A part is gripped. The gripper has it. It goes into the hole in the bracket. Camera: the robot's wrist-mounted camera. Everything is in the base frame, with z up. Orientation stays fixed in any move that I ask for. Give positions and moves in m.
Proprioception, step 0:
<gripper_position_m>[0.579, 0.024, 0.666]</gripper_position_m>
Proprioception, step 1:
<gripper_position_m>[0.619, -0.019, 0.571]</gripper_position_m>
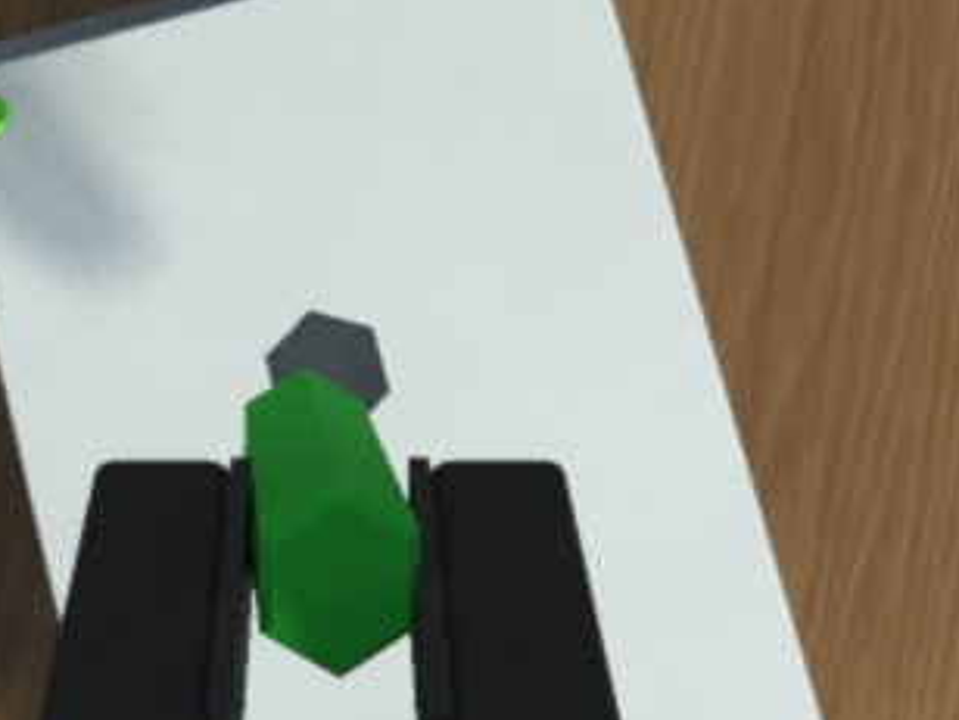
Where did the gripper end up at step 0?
[0.579, 0.024, 0.666]
